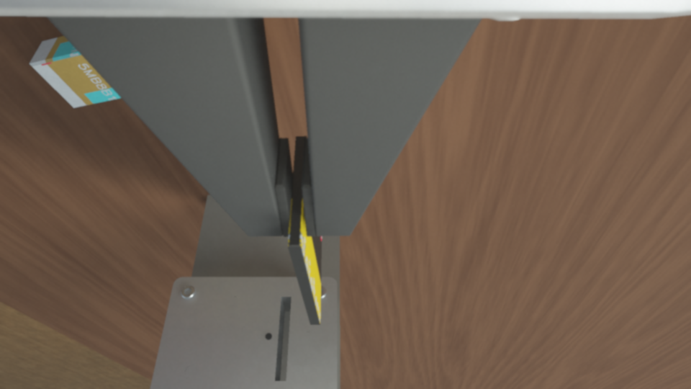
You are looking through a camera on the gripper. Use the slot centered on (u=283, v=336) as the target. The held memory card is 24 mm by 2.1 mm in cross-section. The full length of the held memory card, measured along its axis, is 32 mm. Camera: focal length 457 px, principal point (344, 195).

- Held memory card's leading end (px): (316, 273)
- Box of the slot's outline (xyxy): [274, 296, 291, 381]
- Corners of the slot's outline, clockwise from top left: (281, 296), (291, 296), (286, 381), (274, 381)
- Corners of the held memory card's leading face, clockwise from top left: (313, 229), (322, 229), (320, 325), (310, 325)
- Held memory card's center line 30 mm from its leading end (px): (299, 192)
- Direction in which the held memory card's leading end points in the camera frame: [0.05, 0.61, 0.79]
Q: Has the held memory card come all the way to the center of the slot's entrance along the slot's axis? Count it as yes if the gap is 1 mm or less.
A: No
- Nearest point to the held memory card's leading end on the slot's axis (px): (266, 278)
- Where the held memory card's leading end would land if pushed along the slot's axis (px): (321, 332)
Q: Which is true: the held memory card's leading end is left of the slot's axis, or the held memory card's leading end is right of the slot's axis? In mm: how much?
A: Right, 11.2 mm
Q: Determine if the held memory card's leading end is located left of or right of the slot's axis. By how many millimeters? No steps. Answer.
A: Right, 11.2 mm
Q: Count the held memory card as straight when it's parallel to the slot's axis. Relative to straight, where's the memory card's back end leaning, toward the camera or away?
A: It's leaning away from the camera.
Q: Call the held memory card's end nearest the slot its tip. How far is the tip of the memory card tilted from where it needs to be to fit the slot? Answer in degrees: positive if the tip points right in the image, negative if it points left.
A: +3°
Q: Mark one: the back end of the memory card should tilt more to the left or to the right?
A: right
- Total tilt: 5°
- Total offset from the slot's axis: 11.3 mm
